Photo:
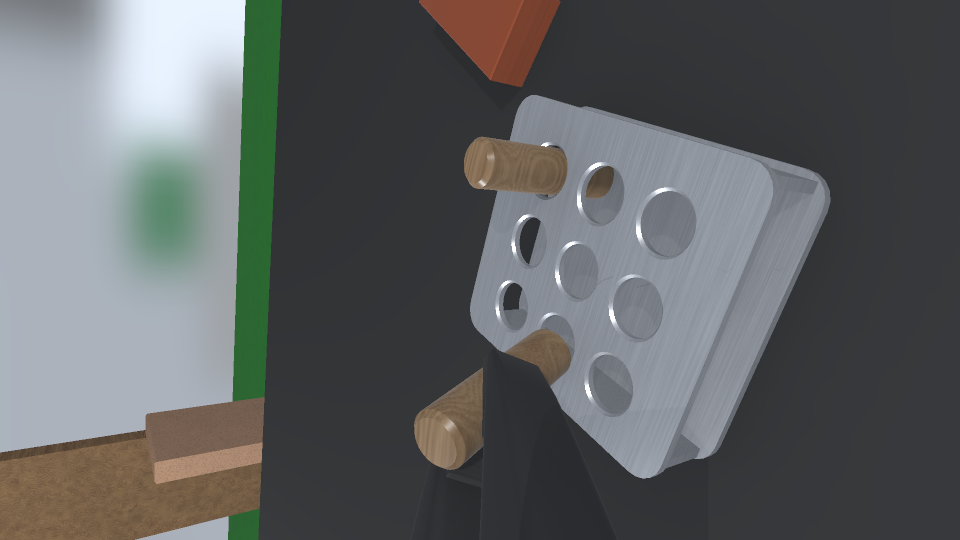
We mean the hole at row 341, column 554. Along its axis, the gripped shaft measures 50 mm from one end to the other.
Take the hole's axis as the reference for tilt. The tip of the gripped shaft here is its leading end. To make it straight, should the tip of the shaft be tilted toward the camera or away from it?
The tip should be tilted 14.2° toward the camera.
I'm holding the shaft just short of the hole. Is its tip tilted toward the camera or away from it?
Away from the camera.
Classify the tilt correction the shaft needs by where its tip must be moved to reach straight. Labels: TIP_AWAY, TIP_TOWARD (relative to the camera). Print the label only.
TIP_TOWARD
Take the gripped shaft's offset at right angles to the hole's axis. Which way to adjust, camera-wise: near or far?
Far.
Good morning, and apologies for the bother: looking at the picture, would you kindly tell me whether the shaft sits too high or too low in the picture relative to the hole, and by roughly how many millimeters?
Too low, by 3 mm
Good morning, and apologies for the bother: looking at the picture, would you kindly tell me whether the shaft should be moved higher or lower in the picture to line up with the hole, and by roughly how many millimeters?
Higher, by 3 mm
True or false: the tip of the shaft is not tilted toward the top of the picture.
False
